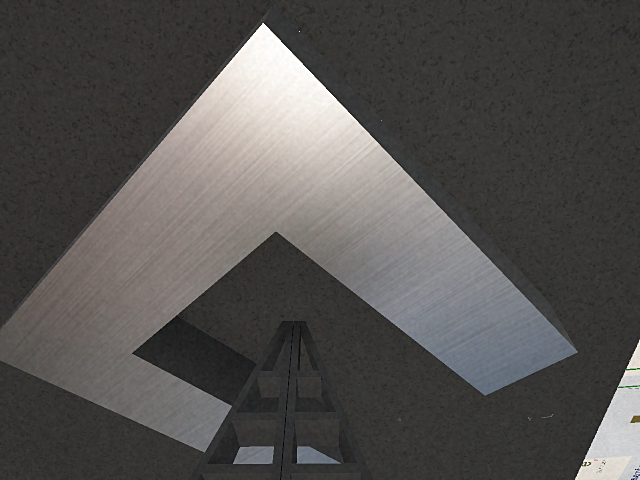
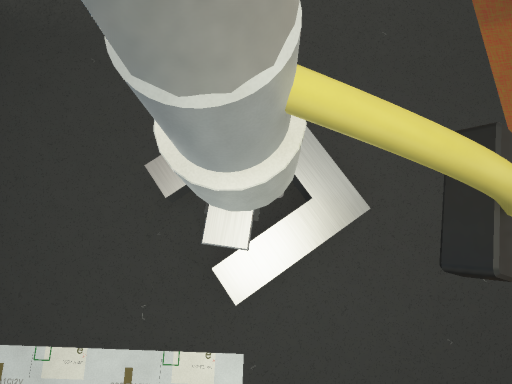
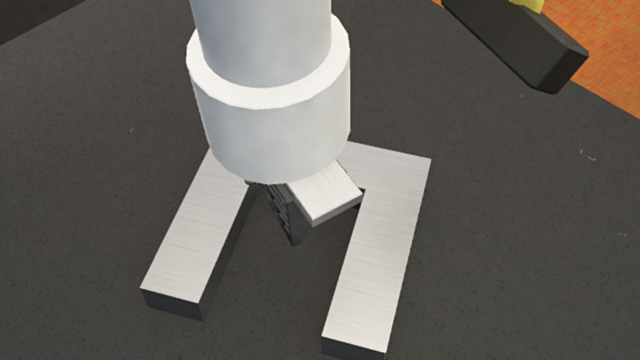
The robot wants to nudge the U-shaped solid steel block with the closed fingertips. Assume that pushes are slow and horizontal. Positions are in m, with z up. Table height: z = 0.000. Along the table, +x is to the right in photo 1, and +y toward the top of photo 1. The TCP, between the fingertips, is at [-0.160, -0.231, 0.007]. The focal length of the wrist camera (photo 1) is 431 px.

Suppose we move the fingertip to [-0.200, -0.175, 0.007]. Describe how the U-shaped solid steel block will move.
It slides along with almost no turn.
